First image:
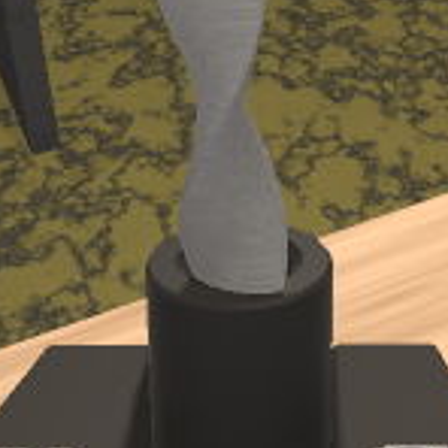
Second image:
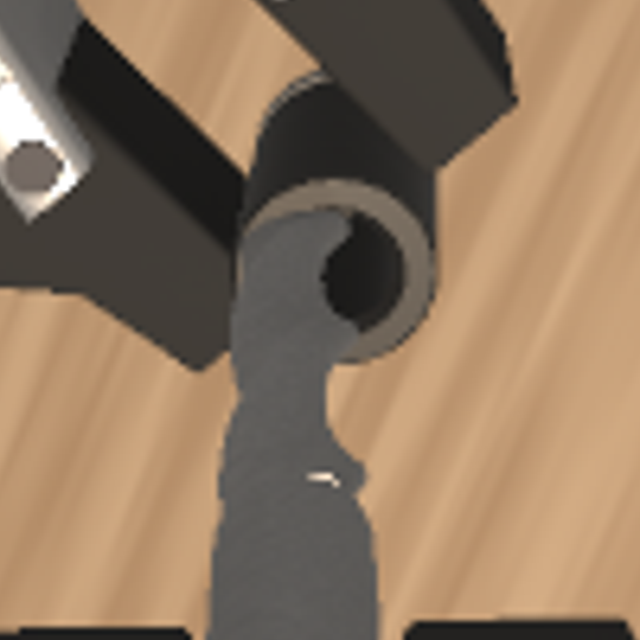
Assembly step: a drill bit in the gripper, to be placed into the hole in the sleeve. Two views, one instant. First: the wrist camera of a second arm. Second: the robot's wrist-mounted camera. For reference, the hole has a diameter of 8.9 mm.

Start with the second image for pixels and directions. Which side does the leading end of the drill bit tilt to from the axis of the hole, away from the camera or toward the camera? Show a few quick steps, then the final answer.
Leading end at [294, 237]
50 mm back along its center line: [294, 545]
If it were straight, that would be at [244, 586]
The difference has a component of 44.5 px toward the camera
At about 16.57 px/mm, that's 44.5 / 16.57 = 2.7 mm
Its tail end leans asin(2.7 / 50) = 3° that way, so its leading end points away from the camera
=> away
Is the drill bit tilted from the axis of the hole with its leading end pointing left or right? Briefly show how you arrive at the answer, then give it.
Leading end at [294, 237]
50 mm back along its center line: [294, 545]
If it were straight, that would be at [244, 586]
The difference has a component of 44.7 px right
At about 18.65 px/mm, that's 44.7 / 18.65 = 2.4 mm
Its tail end leans asin(2.4 / 50) = 3° that way, so its leading end points left
=> left
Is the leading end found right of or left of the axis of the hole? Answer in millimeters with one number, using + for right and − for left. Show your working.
Leading end at [294, 237], hole at [335, 273]
Gap along the axis ≈ 0.4 mm
Pushed straight in, it lands at [294, 235]
Its miss has a component of 44.6 px left
Scale that way ≈ 13.23 px/mm
Offset = 44.6 / 13.23 = 3.4 mm
=> -3.4
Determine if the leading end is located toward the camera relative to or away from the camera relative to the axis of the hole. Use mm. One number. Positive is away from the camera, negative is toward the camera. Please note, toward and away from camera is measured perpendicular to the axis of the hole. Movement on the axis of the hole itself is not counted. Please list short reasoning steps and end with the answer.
The second image: leading end at [294, 237], hole at [335, 273]
The first image: leading end at [238, 278], hole at [239, 258]
Let g be the gap along the axis, d the offset away from the second image's camera, and s the offset to the right in the second image
s ≈ -3.4 mm
In the second image it looks -2.4 mm out along the axis: 0.39 g + 0.92 d + 0.02 s = -2.4
In the first image it looks -1.6 mm out along the axis: 0.89 g + 0.27 d + 0.36 s = -1.6
Solving: g = 0.4 mm, d = -2.7 mm
=> -2.7
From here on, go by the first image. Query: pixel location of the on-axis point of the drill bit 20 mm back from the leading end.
[214, 40]
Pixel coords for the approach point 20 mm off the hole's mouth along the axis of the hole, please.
[235, 30]
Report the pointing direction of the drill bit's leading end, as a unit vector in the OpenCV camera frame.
[0.06, 0.96, 0.28]
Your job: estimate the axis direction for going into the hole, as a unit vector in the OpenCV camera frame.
[-0.01, 0.96, 0.28]
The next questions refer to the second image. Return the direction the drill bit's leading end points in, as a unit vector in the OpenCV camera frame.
[-0.10, -0.23, 0.97]
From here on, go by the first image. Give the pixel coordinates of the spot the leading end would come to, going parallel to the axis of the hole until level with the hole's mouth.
[238, 283]
